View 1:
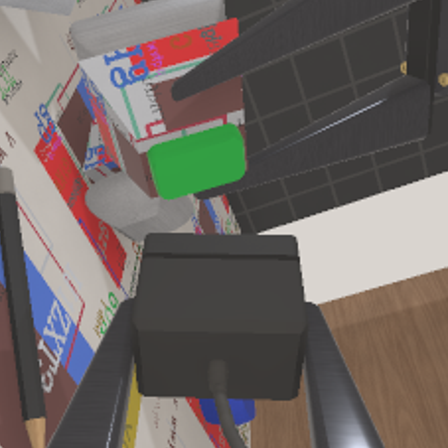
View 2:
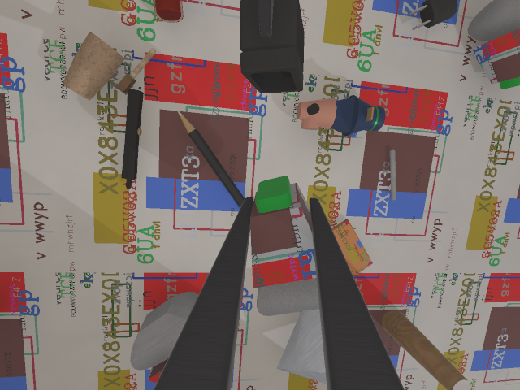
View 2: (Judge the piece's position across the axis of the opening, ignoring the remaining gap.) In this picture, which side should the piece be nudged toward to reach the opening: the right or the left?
It should be nudged toward the right.
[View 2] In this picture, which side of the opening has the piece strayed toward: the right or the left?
It has strayed toward the left.
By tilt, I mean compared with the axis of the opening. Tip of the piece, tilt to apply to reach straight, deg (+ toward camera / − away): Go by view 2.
-15.7°
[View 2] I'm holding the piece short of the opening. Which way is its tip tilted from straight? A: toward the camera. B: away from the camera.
A
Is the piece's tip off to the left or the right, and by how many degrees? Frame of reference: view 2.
The left, 14.7°
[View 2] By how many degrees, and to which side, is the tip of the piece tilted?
14.7° to the left
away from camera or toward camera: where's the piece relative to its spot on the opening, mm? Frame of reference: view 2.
away from camera, 7.3 mm
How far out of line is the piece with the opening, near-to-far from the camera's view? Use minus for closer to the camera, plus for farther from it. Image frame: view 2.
+7.3 mm
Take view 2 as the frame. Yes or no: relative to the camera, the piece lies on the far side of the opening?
Yes
